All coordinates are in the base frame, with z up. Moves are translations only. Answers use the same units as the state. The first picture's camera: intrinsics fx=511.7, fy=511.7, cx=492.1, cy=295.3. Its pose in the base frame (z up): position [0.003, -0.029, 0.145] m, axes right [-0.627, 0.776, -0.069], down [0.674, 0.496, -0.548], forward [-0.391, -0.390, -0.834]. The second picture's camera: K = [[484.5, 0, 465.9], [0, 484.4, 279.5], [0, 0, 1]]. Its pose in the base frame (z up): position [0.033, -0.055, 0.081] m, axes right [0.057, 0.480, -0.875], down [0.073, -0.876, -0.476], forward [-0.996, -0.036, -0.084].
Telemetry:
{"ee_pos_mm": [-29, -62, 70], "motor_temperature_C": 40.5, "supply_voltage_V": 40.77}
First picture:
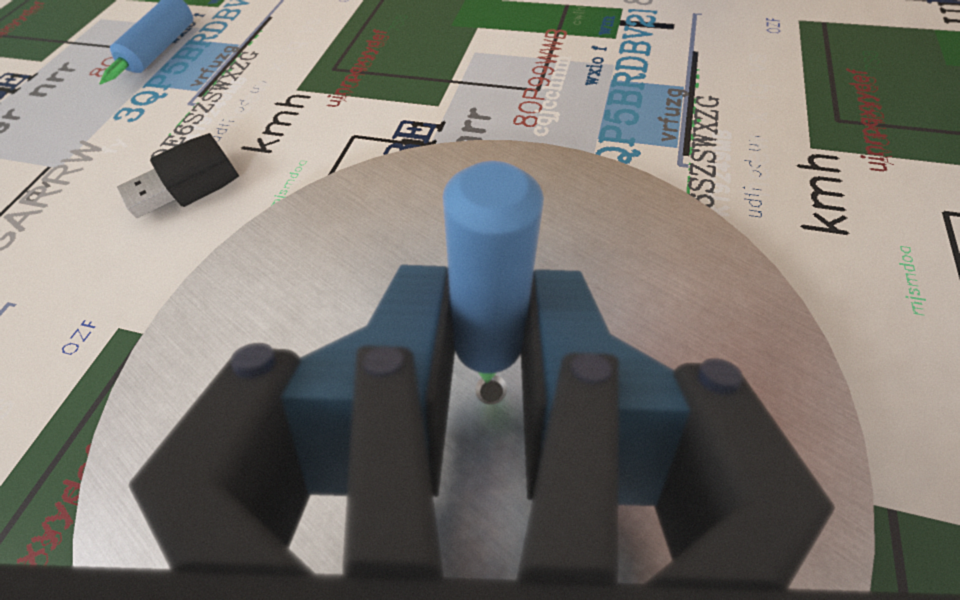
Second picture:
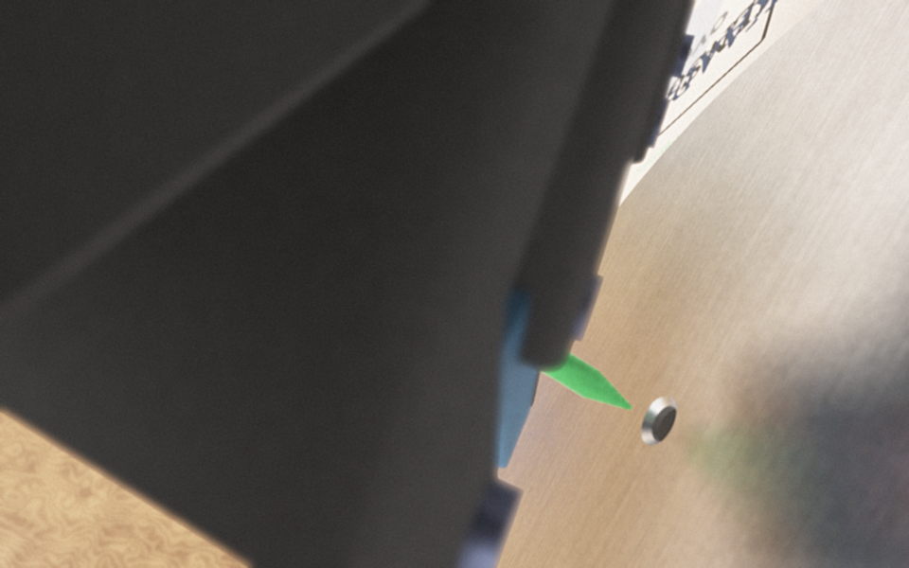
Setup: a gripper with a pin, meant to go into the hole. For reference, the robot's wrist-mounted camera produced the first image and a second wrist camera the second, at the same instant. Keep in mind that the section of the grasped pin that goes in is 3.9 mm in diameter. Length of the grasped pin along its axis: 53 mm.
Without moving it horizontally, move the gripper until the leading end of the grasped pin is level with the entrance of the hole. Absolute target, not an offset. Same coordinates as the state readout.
[-29, -62, 66]
